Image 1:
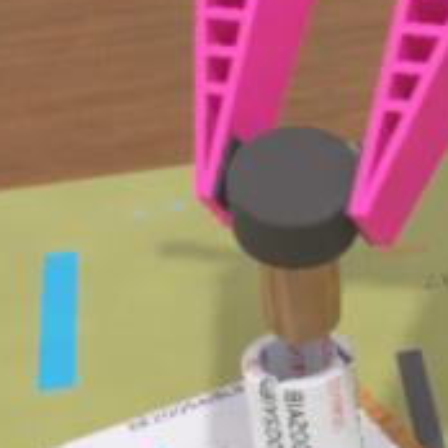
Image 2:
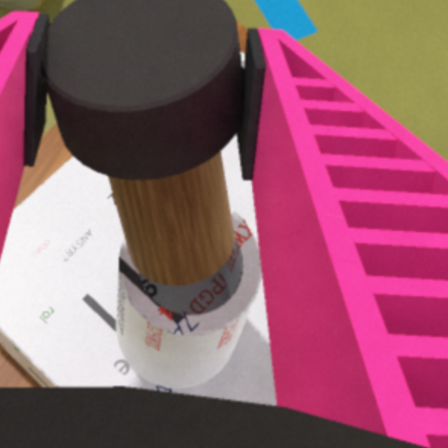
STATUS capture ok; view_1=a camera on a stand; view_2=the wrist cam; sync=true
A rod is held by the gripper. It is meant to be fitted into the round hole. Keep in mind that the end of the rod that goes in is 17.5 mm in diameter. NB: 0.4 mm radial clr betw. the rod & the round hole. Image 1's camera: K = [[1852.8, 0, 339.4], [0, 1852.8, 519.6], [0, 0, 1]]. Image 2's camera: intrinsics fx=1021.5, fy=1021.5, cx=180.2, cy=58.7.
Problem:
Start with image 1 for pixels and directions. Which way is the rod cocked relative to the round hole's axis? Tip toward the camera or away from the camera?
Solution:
away

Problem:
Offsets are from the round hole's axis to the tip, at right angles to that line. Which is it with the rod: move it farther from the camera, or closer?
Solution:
Move it farther from the camera, 1 mm.

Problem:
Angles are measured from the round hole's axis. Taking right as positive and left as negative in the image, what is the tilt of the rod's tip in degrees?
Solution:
-3°

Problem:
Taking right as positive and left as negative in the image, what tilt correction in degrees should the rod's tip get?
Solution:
3°

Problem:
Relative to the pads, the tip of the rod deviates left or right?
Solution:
left
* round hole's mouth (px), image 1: (297, 355)
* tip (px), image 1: (301, 311)
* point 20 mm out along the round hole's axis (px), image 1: (286, 279)
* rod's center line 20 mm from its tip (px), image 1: (298, 253)
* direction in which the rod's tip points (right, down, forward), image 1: [0.02, 0.52, 0.85]
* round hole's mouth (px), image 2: (190, 262)
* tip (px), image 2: (181, 240)
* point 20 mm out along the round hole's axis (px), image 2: (200, 220)
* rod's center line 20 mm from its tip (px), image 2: (163, 159)
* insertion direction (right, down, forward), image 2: [-0.06, 0.50, 0.86]
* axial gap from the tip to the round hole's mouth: 12 mm
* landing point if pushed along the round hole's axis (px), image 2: (176, 264)
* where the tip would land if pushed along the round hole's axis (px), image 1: (307, 356)
